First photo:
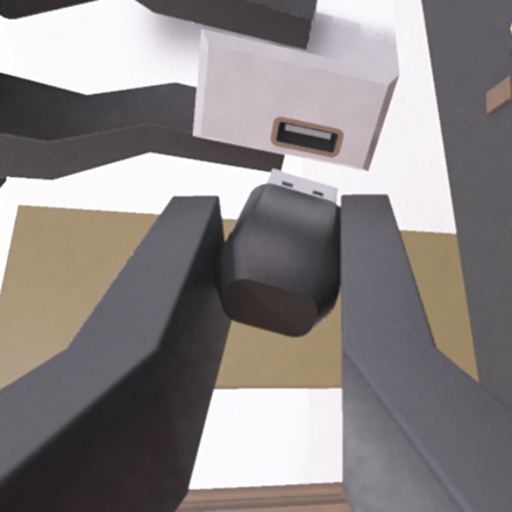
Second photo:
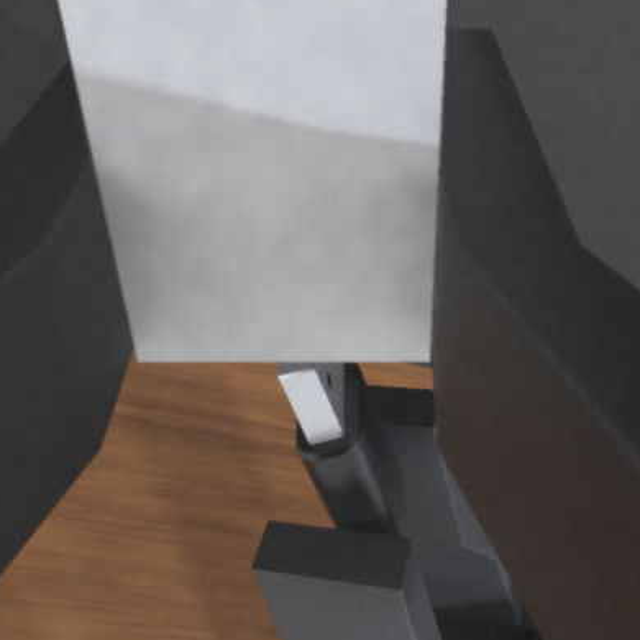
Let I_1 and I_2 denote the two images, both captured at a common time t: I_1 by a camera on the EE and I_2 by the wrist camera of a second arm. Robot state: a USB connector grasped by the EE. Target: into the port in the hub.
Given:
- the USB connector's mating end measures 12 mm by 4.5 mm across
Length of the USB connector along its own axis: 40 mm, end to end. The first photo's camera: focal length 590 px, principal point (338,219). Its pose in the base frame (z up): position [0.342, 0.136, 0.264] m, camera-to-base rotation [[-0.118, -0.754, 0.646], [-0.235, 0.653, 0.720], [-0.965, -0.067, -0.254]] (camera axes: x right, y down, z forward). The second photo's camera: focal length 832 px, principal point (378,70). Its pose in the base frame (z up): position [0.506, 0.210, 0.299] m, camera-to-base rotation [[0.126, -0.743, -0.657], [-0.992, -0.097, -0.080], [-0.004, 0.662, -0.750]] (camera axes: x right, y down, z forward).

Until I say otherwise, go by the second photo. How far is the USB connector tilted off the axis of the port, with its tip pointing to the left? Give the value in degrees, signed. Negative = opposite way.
15
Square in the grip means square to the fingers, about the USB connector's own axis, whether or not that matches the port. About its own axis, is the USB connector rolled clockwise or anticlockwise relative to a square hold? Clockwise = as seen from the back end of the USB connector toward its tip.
Clockwise
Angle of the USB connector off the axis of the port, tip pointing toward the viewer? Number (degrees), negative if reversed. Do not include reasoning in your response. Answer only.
-7
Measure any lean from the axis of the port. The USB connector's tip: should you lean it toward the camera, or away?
toward
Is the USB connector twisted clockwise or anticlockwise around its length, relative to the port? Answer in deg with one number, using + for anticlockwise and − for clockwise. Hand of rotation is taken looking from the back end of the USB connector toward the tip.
-3
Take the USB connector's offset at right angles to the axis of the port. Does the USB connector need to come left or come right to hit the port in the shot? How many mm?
Left, 3.3 mm
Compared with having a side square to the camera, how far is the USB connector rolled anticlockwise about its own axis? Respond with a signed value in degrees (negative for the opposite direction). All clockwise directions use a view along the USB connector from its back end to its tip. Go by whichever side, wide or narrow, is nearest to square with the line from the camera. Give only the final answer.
19
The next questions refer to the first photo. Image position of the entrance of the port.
(307,137)
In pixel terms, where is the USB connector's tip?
(302,189)
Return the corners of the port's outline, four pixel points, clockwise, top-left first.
(279,120), (338,133), (333,153), (275,141)
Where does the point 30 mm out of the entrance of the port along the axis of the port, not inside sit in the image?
(294,232)
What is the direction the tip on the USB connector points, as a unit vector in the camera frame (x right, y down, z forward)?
[0.04, -0.39, 0.92]
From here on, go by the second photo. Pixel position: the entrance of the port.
(256,195)
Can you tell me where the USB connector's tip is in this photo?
(297,336)
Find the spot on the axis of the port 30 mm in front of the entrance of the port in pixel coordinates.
(274,379)
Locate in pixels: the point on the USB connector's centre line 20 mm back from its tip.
(346,444)
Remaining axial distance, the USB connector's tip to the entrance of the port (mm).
22.2 mm
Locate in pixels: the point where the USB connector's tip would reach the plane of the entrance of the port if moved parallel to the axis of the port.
(287,194)
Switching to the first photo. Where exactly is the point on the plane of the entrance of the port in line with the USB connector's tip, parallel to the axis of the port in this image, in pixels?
(310,123)
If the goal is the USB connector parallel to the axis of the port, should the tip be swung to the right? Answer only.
No
